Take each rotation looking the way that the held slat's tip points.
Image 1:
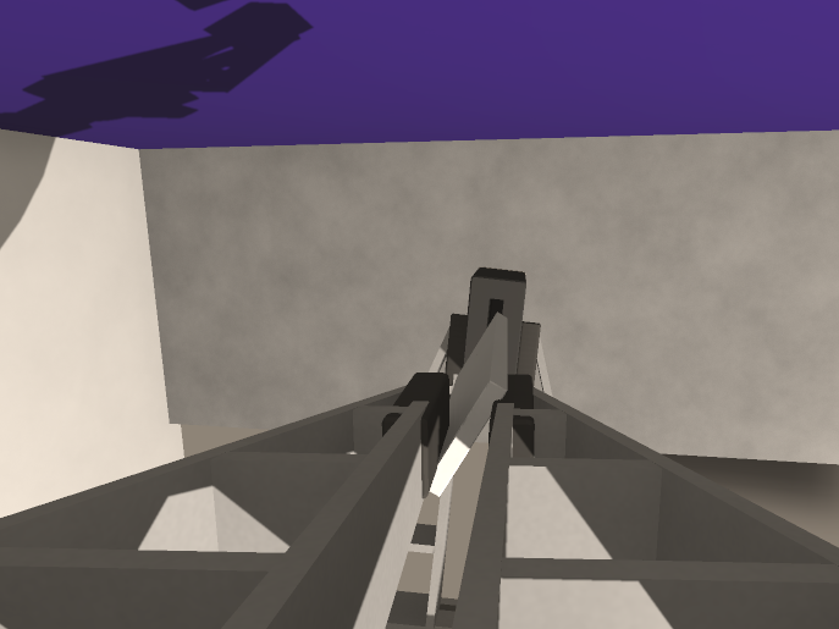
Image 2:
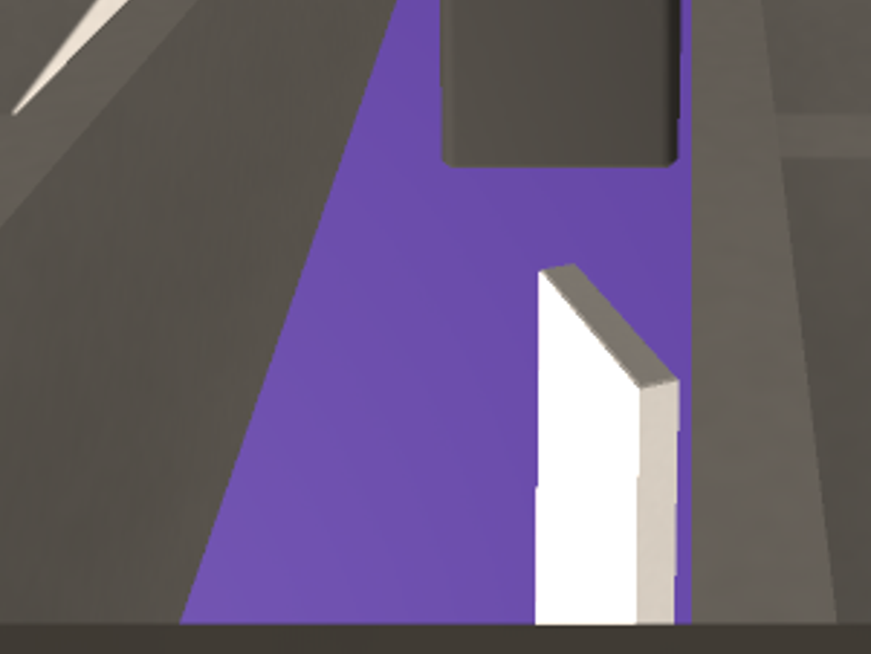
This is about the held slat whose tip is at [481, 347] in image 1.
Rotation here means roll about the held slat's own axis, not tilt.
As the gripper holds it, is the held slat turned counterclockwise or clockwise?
Clockwise
